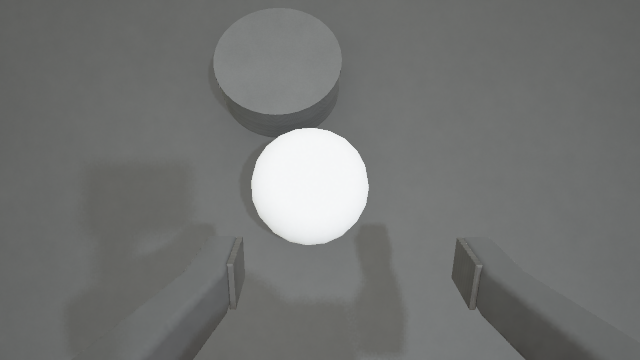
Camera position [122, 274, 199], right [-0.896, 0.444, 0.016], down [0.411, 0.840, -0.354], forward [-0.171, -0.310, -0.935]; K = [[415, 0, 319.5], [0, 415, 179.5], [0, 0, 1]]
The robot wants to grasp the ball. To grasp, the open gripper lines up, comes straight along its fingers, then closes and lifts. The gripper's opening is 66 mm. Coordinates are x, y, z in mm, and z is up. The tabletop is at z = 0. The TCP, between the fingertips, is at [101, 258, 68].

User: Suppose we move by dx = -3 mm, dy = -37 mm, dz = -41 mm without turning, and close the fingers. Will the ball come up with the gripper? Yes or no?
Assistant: Yes

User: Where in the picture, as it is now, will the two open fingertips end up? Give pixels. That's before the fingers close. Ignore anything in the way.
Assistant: [231, 195] and [383, 196]

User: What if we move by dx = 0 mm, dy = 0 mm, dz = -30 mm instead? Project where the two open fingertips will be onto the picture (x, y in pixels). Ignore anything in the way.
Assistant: [256, 271] and [428, 271]

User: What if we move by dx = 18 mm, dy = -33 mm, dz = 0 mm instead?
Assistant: [155, 191] and [355, 192]

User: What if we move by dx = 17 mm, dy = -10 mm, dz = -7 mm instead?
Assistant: [188, 255] and [387, 255]

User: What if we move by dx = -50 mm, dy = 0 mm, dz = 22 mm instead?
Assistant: [395, 164] and [625, 166]
